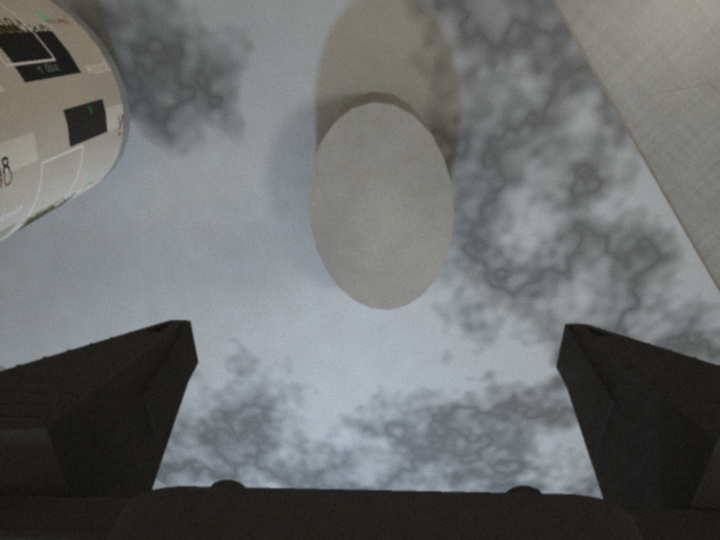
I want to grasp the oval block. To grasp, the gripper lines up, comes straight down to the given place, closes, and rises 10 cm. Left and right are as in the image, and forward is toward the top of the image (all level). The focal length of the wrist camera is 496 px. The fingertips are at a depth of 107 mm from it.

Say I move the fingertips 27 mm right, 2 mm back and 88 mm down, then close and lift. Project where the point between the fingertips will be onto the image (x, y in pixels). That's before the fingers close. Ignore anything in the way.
[447, 212]

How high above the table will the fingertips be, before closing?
10 mm

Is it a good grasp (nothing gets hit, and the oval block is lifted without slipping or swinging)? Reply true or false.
false

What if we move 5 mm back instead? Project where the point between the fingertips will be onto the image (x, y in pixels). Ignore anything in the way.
[375, 362]

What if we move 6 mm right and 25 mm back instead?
[400, 430]

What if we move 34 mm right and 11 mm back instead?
[524, 388]

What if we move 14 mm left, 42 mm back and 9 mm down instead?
[321, 450]

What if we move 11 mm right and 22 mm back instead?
[420, 421]

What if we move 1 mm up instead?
[375, 345]

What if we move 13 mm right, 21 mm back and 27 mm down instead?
[422, 350]
